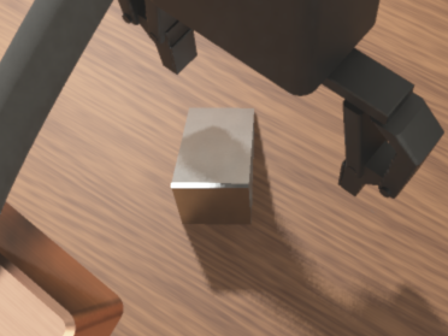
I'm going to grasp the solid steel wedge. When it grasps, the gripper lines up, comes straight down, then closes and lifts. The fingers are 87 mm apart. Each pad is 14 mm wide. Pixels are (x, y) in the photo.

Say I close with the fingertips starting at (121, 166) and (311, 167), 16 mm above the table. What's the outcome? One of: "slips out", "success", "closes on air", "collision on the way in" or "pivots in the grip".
success
